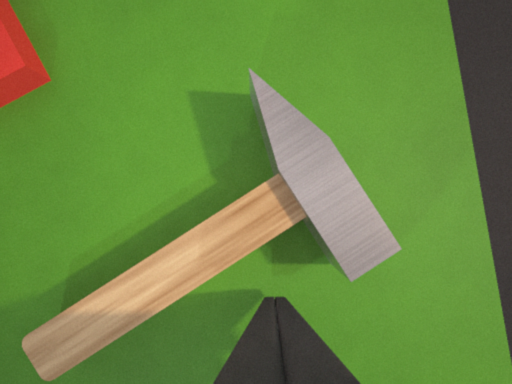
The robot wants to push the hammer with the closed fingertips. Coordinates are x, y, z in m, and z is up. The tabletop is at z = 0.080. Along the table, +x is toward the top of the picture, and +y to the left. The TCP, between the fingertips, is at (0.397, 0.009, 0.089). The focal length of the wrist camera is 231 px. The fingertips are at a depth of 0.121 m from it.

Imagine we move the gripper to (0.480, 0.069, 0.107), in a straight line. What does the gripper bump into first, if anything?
The hammer
